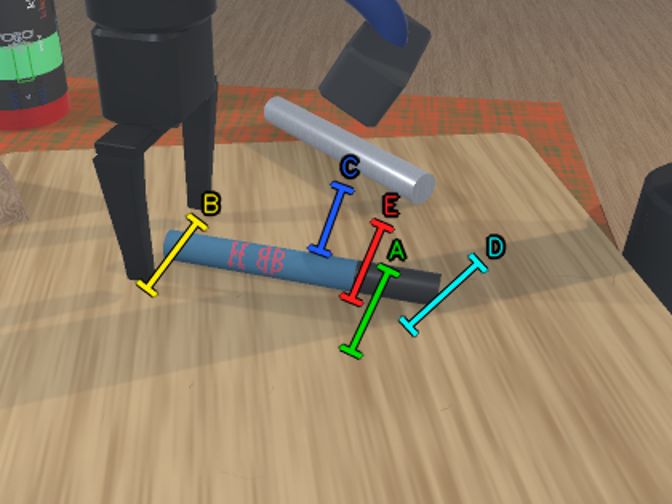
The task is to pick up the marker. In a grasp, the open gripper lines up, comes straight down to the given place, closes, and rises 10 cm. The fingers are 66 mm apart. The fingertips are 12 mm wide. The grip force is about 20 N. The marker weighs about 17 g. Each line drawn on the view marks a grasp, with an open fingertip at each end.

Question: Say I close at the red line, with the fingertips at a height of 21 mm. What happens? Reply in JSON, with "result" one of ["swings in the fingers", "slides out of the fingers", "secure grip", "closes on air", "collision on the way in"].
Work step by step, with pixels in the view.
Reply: Open fingertips: (351, 299) and (382, 225)
Way in: clear.
Between the pads: nothing. They close 5 mm short of it.
Answer: {"result": "closes on air"}
